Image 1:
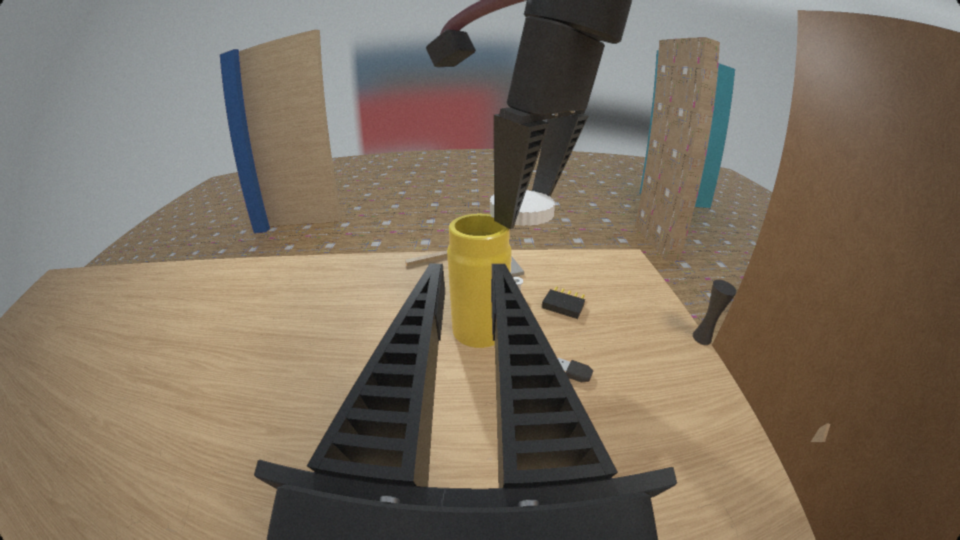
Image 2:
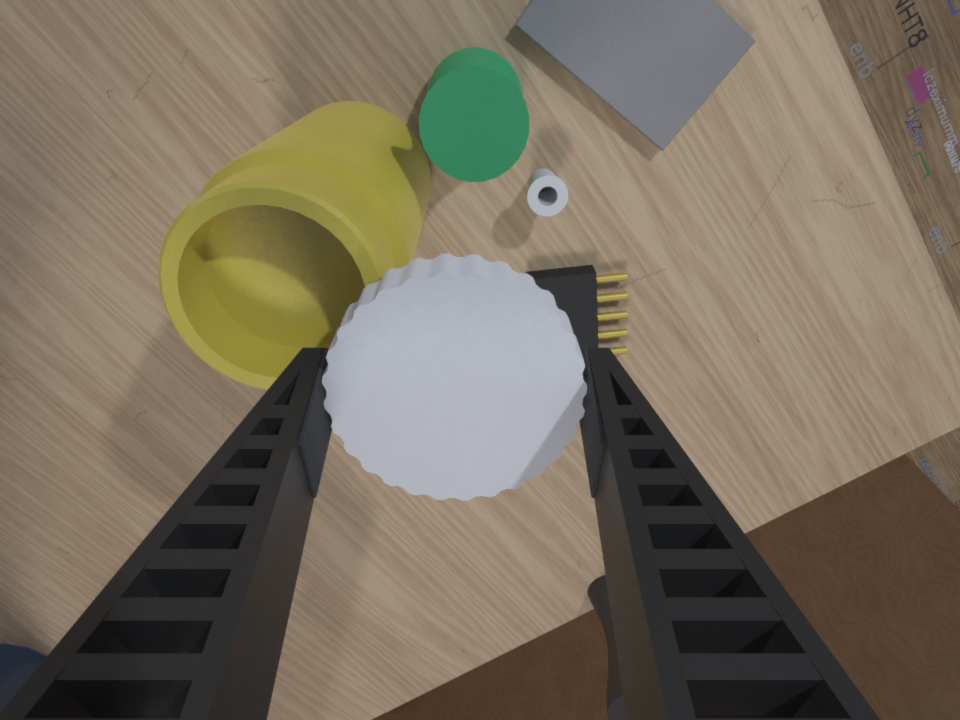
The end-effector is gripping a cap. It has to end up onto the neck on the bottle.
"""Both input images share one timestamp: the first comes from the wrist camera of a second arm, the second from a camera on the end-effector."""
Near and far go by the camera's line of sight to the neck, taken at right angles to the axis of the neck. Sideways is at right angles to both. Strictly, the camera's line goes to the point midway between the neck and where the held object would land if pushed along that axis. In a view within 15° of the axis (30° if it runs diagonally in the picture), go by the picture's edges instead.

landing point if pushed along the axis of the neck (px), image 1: (521, 214)
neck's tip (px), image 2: (273, 297)
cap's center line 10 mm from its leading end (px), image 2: (455, 394)
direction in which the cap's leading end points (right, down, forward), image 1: [0.01, 0.85, 0.52]
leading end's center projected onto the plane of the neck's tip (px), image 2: (456, 367)
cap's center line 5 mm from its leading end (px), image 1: (522, 207)
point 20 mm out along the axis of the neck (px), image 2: (243, 338)
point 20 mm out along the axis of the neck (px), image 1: (479, 201)
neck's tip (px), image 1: (479, 224)
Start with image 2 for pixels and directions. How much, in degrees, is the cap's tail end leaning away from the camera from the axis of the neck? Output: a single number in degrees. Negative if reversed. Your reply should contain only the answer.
-1
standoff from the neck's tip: 2 mm
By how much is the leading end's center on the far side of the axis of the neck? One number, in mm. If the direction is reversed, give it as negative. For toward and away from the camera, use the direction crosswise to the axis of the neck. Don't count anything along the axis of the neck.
2
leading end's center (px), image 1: (521, 212)
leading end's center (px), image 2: (456, 371)
